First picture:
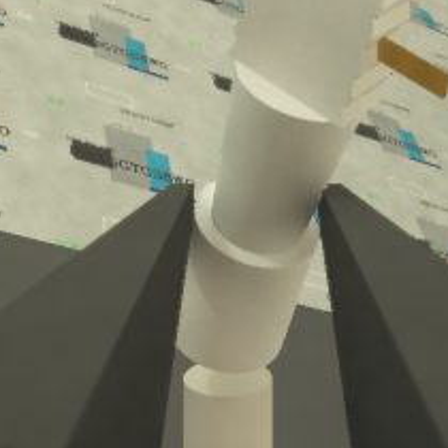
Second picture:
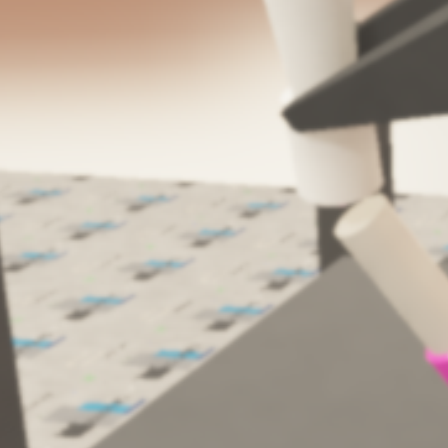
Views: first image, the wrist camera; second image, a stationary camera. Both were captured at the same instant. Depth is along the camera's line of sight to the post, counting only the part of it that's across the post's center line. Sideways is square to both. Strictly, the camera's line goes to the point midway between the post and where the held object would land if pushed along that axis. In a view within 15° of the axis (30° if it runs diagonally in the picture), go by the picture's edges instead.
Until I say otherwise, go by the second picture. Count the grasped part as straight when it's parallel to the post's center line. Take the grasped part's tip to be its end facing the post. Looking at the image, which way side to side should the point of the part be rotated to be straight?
Right
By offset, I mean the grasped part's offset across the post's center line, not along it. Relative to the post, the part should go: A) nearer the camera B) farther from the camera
B
